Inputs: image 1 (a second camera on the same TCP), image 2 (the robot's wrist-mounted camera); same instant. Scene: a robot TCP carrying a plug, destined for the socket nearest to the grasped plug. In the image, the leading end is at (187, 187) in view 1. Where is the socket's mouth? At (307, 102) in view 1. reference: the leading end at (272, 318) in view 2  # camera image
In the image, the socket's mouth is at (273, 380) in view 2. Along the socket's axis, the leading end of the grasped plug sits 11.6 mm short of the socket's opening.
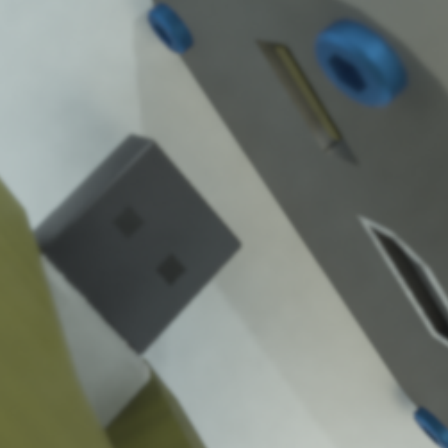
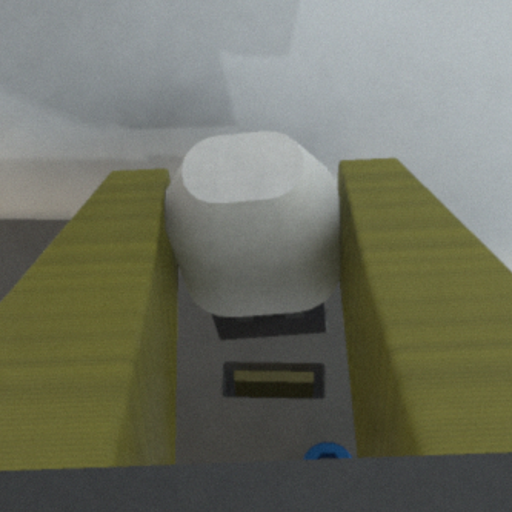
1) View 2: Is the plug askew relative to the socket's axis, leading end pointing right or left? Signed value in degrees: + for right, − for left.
4
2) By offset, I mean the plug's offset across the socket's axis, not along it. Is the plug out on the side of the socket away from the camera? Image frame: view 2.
Yes
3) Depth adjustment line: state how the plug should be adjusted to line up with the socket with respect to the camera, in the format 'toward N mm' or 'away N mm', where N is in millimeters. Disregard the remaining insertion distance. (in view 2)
toward 2 mm
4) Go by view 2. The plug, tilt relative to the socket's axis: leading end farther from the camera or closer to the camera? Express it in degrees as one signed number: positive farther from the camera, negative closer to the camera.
6
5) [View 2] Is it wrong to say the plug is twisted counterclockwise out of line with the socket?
No
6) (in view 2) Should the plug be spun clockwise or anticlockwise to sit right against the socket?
clockwise
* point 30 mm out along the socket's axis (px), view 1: (10, 347)
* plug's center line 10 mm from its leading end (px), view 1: (100, 277)
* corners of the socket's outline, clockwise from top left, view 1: (253, 38), (287, 44), (362, 167), (324, 152)
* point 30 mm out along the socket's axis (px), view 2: (270, 237)
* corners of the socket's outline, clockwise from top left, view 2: (223, 361), (325, 363), (325, 399), (221, 397)
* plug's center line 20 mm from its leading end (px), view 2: (255, 231)
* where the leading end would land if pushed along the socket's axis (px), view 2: (273, 367)
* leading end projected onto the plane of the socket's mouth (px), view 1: (294, 98)
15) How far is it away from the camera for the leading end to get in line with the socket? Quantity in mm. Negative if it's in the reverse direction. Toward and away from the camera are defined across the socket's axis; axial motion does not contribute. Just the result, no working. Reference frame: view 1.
-2
